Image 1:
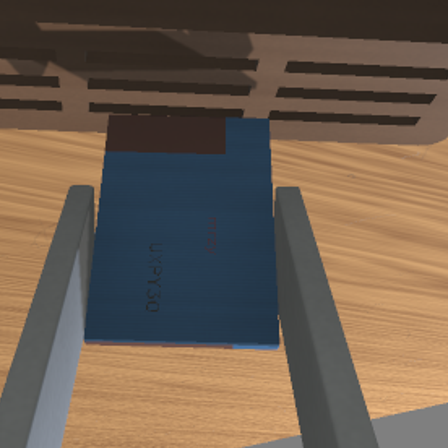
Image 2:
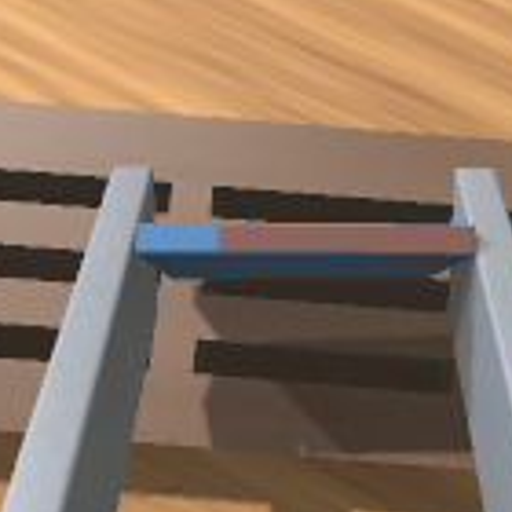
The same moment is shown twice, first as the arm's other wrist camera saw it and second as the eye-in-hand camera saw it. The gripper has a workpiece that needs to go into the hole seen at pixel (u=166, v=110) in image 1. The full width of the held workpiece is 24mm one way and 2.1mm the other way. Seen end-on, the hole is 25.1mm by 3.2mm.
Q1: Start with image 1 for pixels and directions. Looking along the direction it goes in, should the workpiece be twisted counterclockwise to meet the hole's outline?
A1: No.
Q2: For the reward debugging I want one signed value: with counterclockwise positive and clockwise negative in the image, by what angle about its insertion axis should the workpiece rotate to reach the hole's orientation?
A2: -4°
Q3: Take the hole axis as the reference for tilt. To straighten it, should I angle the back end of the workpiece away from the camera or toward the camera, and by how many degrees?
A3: Away from the camera, 2 degrees
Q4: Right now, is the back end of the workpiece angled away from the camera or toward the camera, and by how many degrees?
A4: Toward the camera, 2 degrees
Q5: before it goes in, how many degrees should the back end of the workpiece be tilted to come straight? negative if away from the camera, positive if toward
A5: -2°
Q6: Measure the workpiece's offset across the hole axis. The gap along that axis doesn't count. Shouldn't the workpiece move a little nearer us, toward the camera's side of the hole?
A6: No
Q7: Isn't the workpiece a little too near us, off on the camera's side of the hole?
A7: Yes
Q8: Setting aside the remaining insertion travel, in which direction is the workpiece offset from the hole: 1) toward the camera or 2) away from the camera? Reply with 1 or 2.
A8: 1
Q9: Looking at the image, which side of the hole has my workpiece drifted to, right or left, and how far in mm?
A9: Right, 3.5 mm
